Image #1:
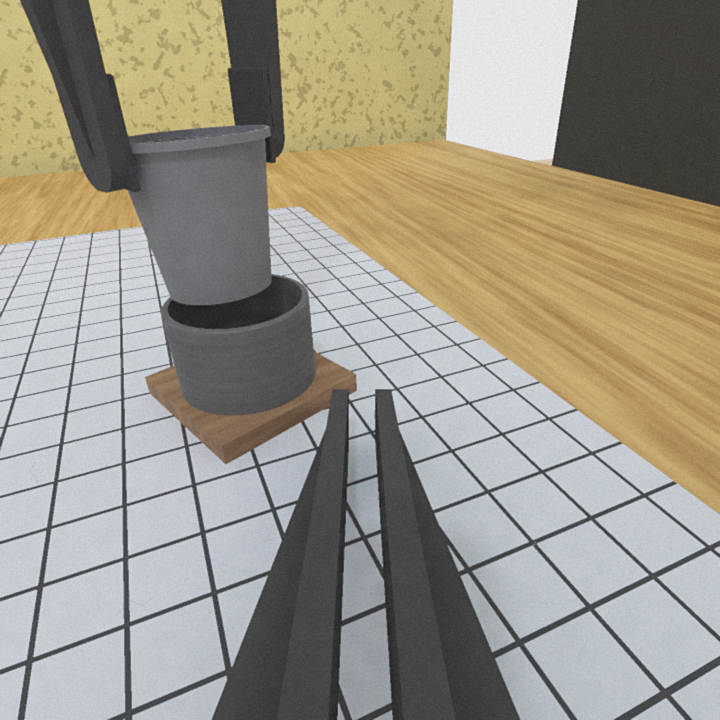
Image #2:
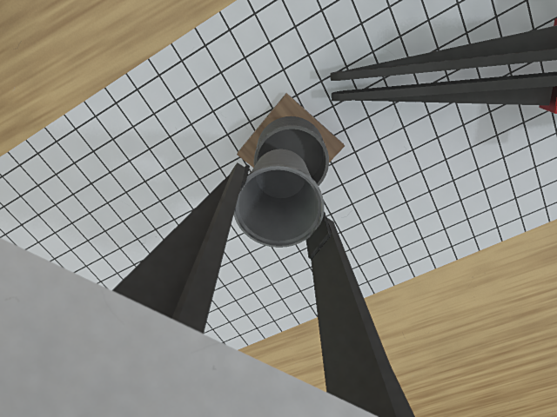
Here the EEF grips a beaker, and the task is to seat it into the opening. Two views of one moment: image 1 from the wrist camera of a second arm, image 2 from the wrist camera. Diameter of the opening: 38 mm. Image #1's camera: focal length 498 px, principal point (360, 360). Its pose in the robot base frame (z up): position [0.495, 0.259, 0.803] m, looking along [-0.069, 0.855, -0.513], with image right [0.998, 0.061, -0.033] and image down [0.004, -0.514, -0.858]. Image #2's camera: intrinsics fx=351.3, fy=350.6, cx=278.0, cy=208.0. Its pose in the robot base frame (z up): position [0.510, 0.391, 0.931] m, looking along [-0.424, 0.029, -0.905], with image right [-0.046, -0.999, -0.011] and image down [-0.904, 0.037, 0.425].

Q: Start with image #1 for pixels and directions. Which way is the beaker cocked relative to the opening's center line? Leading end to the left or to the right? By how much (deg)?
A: right, 1 degree
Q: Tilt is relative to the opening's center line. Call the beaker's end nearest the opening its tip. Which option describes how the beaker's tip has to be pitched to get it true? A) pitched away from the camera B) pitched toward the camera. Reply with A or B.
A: A
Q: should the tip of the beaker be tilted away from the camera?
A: yes
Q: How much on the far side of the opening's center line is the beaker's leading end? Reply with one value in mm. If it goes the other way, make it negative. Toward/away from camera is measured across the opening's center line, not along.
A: +7.7
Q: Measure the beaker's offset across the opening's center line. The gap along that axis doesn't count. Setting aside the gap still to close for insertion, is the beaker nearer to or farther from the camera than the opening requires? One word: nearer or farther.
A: farther
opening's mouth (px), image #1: (236, 298)
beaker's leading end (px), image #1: (221, 285)
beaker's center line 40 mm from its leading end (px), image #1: (190, 139)
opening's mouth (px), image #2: (291, 163)
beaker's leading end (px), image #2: (280, 174)
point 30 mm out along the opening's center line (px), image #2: (292, 182)
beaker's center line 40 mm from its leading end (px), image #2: (278, 207)
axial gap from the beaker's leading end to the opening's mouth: 1.7 mm
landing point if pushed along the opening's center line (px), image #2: (280, 173)
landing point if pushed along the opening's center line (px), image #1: (222, 290)
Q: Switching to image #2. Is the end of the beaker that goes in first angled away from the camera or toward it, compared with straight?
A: toward
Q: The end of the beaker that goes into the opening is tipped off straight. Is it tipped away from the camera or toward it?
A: toward
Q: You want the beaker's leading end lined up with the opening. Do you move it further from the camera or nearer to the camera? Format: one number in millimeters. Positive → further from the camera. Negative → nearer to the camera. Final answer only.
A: -5.9
